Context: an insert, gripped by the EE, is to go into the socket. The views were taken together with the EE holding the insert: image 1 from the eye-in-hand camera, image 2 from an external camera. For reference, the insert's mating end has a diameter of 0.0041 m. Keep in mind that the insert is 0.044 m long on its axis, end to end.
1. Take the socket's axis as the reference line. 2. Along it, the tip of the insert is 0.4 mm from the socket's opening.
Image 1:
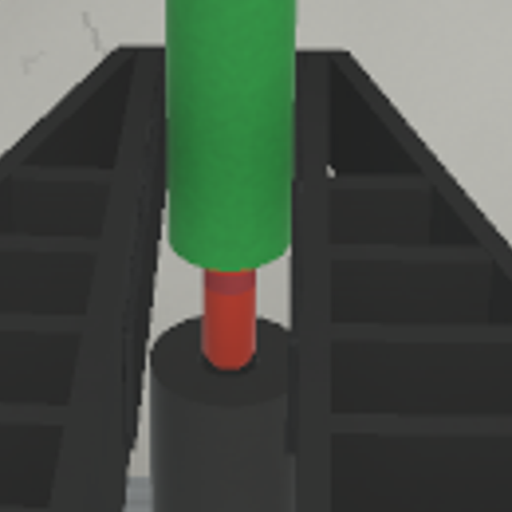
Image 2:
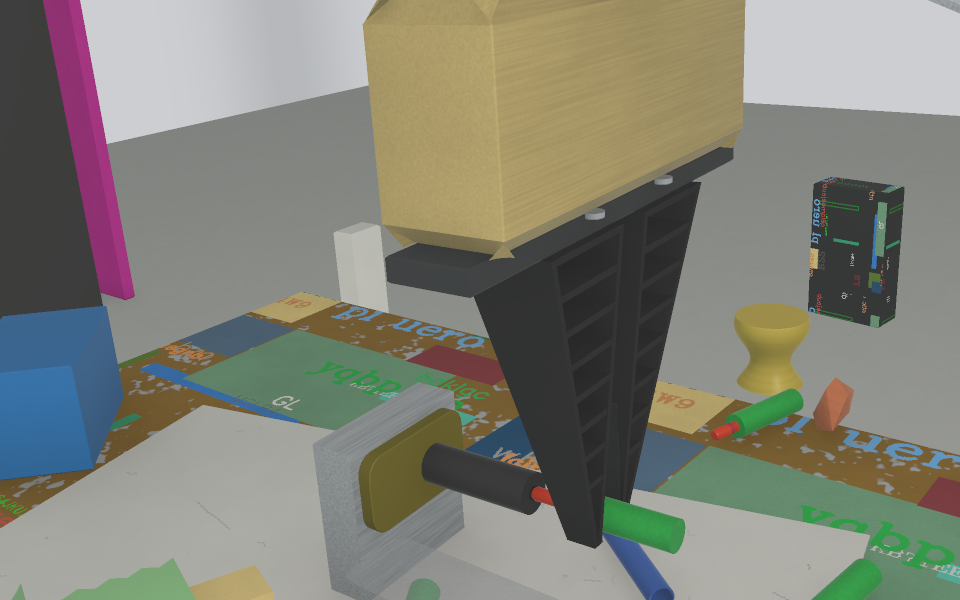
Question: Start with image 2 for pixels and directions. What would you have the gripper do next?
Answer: It's lined up and straight, so guide it straight in.

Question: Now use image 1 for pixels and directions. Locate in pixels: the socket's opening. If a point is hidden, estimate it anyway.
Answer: (228, 358)

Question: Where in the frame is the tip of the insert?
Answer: (229, 356)

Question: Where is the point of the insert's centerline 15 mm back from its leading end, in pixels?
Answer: (229, 195)

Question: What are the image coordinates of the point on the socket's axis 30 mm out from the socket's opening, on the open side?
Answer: (234, 20)

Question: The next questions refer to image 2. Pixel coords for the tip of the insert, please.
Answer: (534, 492)

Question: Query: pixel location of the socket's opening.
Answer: (533, 493)

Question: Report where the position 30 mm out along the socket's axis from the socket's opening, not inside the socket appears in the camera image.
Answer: (626, 522)

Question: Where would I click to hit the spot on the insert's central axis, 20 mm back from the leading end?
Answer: (596, 511)

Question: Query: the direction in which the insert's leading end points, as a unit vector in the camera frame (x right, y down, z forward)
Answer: [-0.81, -0.15, 0.57]

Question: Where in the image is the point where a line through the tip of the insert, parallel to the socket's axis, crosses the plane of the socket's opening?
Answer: (533, 492)

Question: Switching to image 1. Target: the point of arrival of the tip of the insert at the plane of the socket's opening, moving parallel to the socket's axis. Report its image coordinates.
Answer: (228, 360)
